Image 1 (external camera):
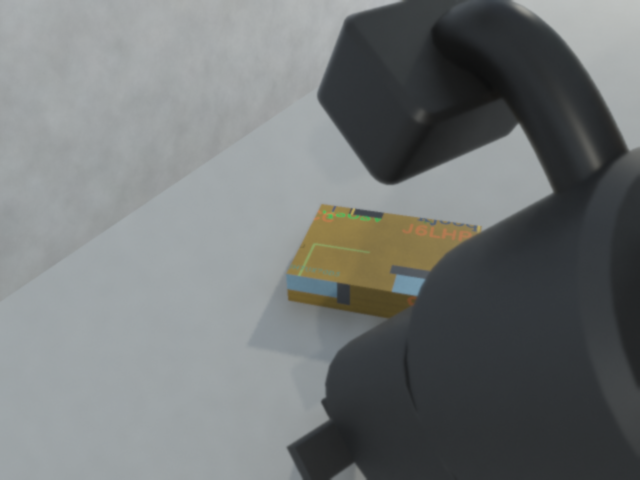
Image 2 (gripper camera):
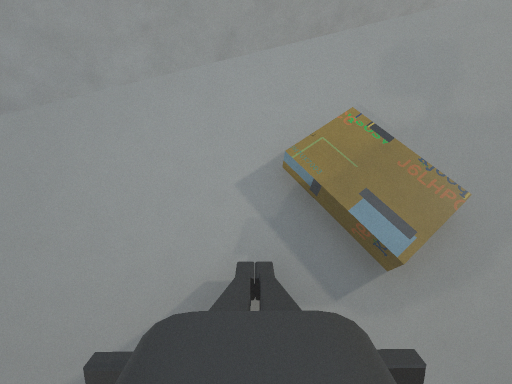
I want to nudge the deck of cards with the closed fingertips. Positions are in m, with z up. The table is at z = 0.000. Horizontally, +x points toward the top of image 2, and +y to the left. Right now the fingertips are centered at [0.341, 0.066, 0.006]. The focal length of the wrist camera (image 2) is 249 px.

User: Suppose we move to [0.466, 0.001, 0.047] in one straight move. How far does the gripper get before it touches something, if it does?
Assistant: All the way

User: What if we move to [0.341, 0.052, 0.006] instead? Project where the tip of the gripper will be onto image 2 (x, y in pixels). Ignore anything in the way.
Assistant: [282, 271]

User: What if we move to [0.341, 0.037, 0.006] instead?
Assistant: [314, 271]
